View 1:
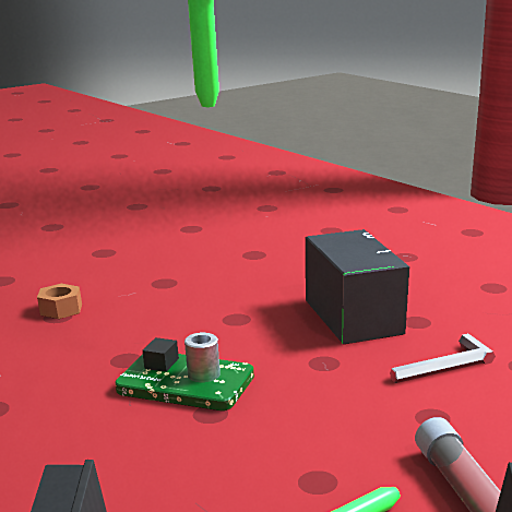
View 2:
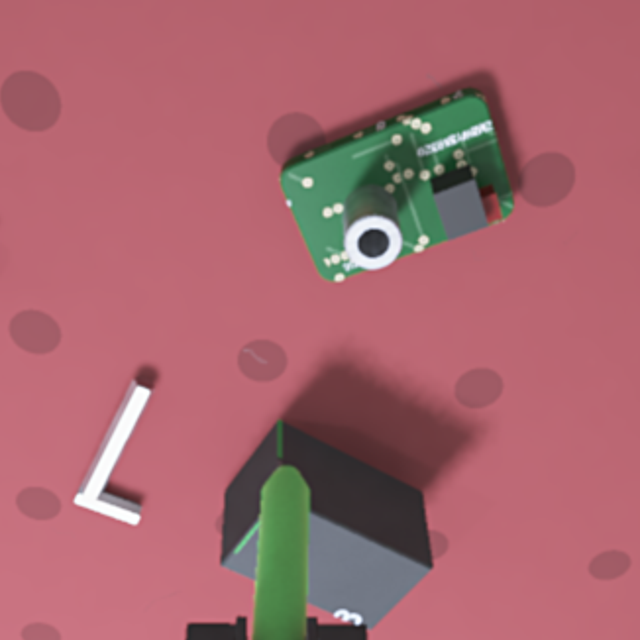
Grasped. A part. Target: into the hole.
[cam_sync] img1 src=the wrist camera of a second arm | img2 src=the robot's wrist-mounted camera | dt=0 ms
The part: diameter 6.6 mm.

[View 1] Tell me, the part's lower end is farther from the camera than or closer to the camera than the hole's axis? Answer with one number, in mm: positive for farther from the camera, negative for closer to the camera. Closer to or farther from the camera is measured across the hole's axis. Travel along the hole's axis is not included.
-16.7
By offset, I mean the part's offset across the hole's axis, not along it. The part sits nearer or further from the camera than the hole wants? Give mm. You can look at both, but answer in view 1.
Nearer, 16.7 mm.
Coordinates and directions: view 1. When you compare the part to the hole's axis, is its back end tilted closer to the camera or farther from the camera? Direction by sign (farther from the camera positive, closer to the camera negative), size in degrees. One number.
-3
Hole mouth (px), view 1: (201, 339)
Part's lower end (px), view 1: (208, 105)
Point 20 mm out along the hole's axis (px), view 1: (196, 285)
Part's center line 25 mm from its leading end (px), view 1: (200, 5)
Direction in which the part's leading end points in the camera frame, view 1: [0.00, 0.82, 0.57]
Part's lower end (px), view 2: (286, 476)
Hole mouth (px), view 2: (373, 243)
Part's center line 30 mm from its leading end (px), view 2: (279, 628)
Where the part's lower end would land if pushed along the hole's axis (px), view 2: (286, 215)
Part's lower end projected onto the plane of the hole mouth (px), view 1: (225, 360)
